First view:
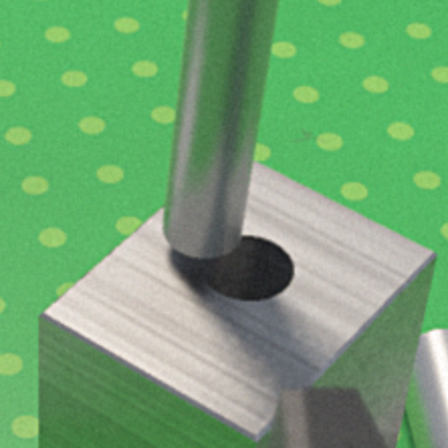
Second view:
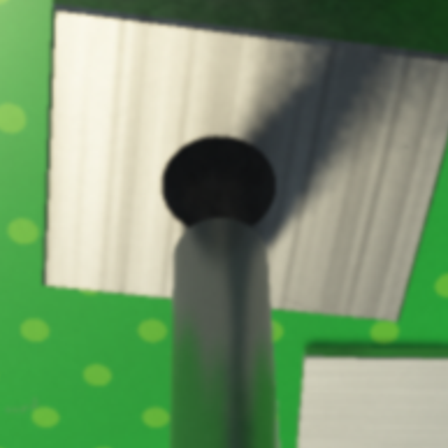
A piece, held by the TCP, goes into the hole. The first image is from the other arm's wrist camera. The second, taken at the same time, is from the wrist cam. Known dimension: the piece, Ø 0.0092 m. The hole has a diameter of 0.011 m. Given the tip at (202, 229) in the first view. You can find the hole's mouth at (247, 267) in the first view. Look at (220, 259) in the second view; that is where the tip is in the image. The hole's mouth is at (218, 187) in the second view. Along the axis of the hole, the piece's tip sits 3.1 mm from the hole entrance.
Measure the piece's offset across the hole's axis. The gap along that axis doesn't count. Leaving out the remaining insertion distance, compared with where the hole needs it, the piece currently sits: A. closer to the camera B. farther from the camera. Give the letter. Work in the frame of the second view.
B
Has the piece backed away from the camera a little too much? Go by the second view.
Yes
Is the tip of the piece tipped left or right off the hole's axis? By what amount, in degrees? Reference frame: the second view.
0°
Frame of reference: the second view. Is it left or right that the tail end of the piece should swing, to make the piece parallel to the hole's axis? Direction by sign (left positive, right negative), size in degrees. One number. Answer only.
0
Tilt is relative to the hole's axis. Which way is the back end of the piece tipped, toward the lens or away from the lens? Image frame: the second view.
Toward the lens
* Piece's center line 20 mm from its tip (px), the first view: (220, 96)
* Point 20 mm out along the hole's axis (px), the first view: (262, 134)
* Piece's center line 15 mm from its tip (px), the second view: (222, 356)
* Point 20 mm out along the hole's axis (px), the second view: (220, 322)
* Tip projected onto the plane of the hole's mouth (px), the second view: (220, 240)
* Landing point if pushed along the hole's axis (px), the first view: (200, 248)
